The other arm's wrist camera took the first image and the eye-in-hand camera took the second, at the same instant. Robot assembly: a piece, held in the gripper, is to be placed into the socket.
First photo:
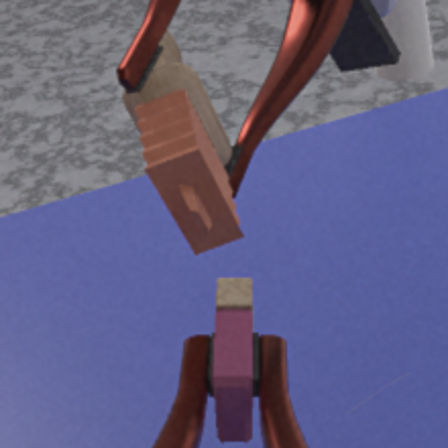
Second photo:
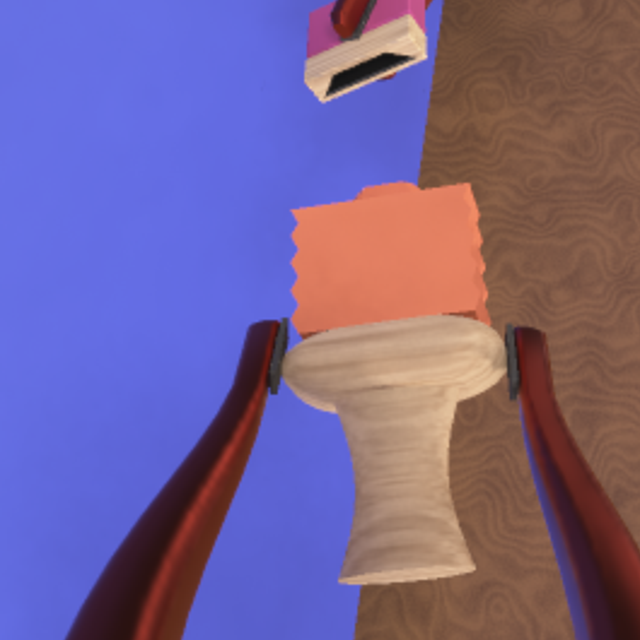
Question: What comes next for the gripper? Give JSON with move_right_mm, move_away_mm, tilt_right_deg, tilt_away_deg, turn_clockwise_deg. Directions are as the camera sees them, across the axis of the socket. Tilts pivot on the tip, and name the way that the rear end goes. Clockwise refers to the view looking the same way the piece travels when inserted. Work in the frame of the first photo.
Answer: {"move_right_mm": 8.5, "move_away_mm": -0.7, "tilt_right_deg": 12, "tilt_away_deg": -4, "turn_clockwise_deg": -17}
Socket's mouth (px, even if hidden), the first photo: x=235, y=311
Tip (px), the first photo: x=200, y=222
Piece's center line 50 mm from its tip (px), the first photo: x=171, y=90
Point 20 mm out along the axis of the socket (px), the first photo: x=237, y=237
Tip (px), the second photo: x=385, y=186
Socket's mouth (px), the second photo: x=364, y=70
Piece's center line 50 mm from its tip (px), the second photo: x=399, y=450
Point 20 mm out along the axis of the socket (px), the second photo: x=363, y=141
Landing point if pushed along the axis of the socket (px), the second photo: x=385, y=98
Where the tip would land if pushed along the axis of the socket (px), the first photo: x=195, y=312
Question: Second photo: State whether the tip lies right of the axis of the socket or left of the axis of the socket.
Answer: Right
